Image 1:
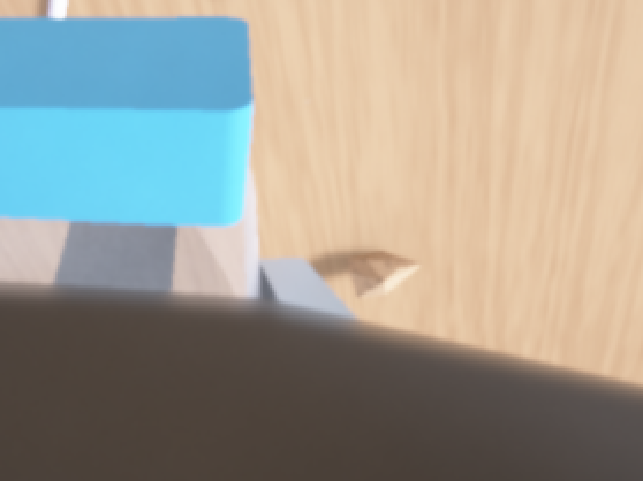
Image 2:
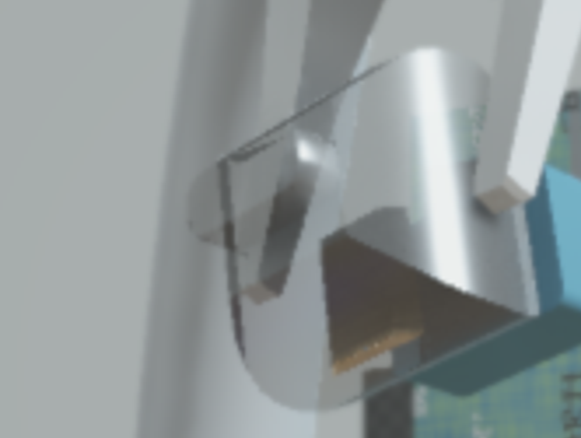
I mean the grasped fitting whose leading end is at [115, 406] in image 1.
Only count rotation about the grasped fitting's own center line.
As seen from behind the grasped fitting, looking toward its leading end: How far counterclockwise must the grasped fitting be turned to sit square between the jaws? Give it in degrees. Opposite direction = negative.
6
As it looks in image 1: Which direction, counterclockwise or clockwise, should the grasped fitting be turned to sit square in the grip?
counterclockwise
